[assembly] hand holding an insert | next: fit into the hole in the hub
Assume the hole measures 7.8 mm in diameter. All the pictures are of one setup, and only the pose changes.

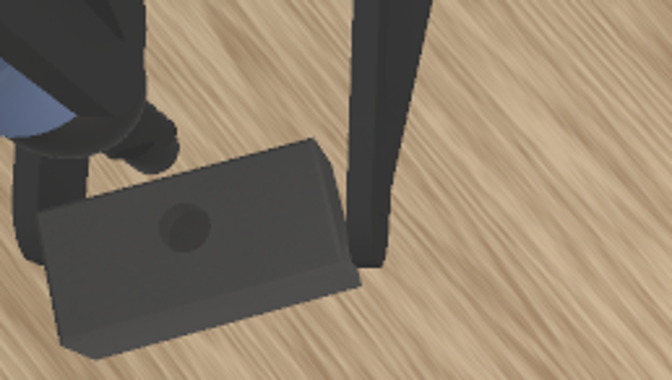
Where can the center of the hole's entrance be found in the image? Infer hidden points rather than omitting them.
[184, 227]
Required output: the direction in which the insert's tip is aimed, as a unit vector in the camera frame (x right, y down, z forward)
[0.04, 0.24, 0.97]

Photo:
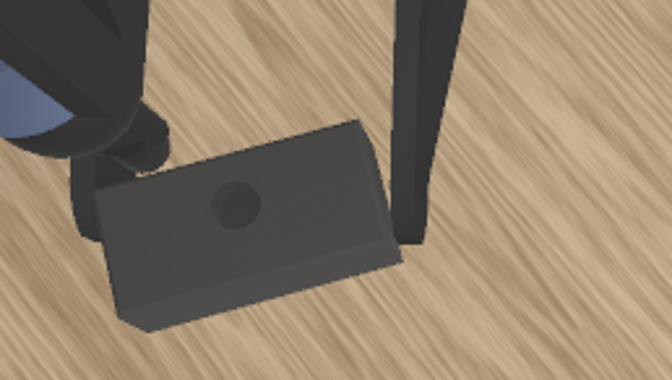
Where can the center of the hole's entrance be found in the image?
[235, 205]
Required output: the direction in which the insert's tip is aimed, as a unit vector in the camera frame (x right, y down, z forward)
[0.02, 0.23, 0.97]

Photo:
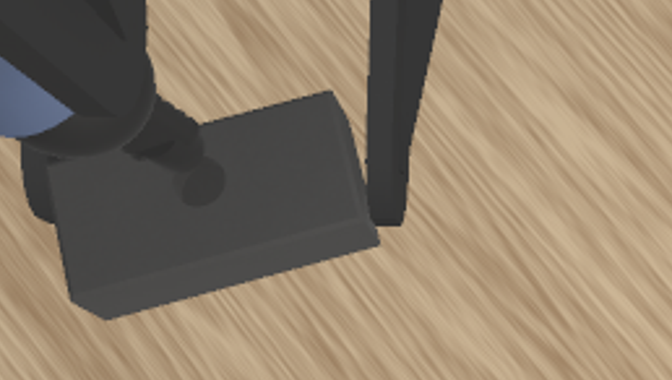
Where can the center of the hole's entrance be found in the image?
[198, 181]
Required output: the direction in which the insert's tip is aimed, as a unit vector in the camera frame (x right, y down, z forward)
[0.14, 0.24, 0.96]

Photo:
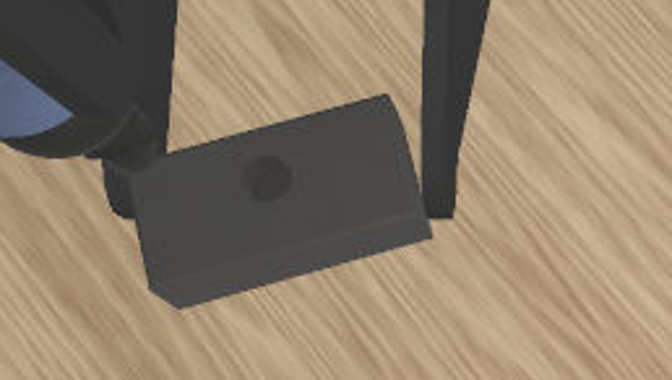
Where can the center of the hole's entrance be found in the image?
[266, 178]
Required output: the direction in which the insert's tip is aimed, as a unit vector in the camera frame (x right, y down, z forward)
[-0.02, 0.24, 0.97]

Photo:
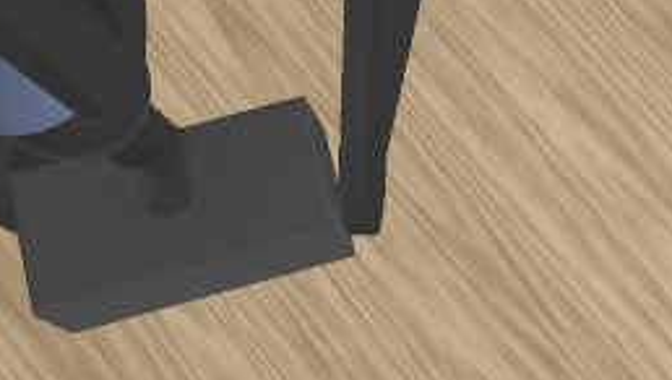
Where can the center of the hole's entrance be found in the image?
[166, 190]
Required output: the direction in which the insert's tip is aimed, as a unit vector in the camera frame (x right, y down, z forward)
[0.07, 0.27, 0.96]

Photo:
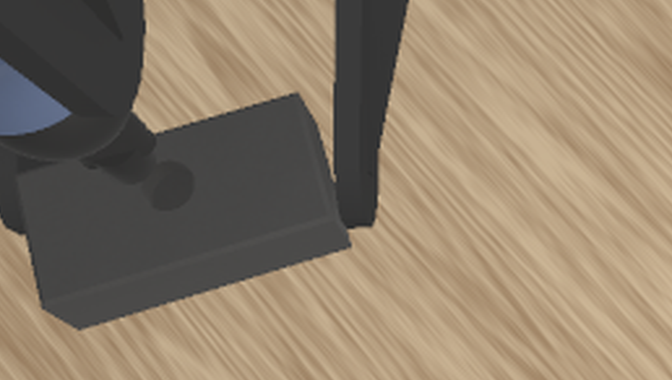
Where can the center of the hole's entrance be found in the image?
[167, 185]
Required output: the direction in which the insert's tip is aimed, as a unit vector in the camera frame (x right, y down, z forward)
[-0.02, 0.28, 0.96]
